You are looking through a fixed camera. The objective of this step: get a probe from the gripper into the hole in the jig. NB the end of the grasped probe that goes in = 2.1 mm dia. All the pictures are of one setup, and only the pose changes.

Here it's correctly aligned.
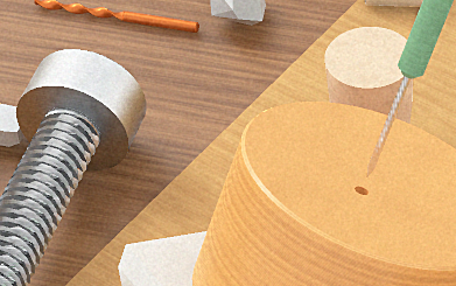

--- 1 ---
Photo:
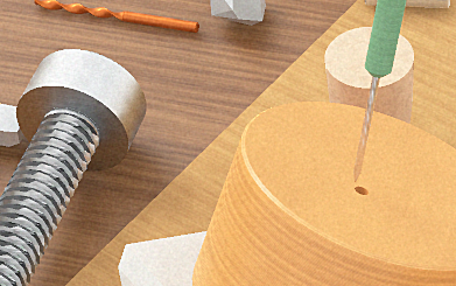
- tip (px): [355, 181]
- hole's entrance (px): [361, 190]
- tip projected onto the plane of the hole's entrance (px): [352, 188]

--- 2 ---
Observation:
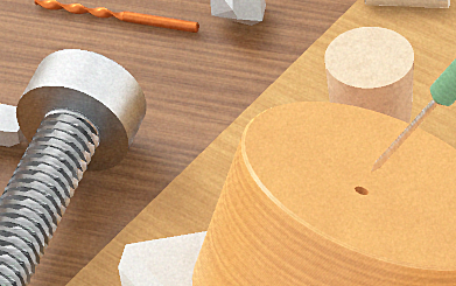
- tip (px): [371, 172]
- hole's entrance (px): [361, 190]
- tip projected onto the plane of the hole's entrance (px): [363, 191]

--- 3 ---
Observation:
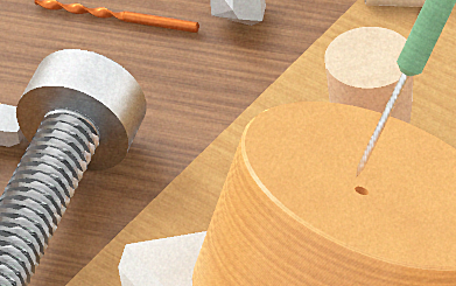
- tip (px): [356, 177]
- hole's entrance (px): [361, 190]
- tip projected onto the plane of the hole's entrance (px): [349, 192]

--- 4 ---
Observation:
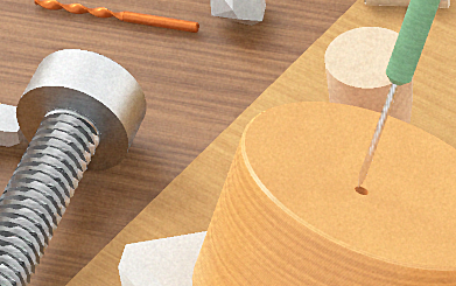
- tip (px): [358, 187]
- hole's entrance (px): [361, 190]
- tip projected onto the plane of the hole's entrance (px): [357, 190]

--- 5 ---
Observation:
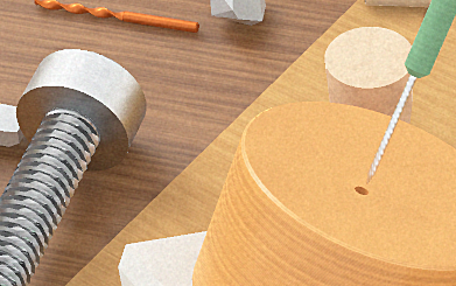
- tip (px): [366, 183]
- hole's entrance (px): [361, 190]
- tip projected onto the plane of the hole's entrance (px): [362, 194]

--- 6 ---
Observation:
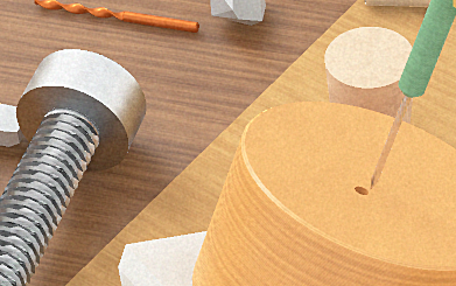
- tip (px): [370, 189]
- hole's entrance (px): [361, 190]
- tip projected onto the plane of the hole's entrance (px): [370, 189]

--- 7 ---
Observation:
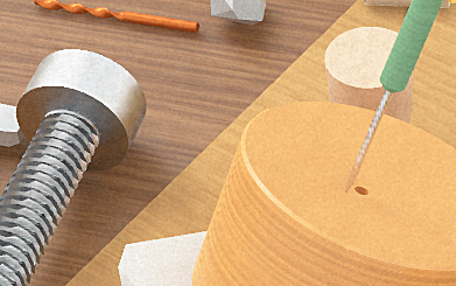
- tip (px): [345, 192]
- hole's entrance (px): [361, 190]
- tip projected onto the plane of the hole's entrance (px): [345, 193]
